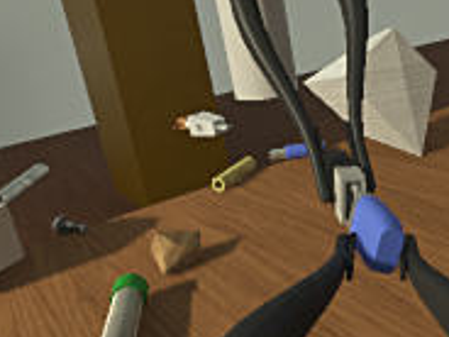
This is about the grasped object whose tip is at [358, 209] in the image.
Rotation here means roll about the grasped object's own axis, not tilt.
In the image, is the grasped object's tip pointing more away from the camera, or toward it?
away

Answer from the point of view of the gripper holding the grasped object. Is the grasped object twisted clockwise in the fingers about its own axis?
yes
